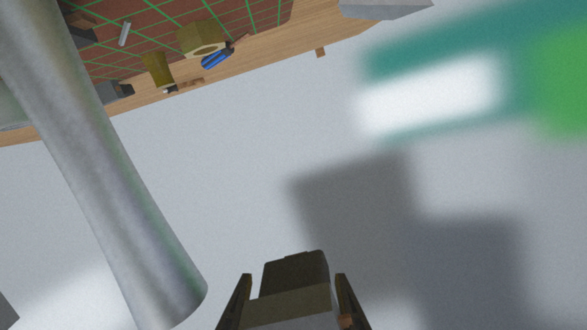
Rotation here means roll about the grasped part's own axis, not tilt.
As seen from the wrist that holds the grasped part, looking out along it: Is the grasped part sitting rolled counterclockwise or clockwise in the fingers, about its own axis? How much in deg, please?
19 deg counterclockwise

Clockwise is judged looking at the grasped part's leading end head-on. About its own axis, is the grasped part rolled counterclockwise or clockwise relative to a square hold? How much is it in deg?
19 deg clockwise

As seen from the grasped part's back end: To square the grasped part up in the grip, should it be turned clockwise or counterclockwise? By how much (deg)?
19 deg clockwise

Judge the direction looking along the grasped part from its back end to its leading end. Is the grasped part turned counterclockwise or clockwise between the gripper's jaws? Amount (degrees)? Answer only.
19 deg counterclockwise

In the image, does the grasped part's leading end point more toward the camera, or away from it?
away
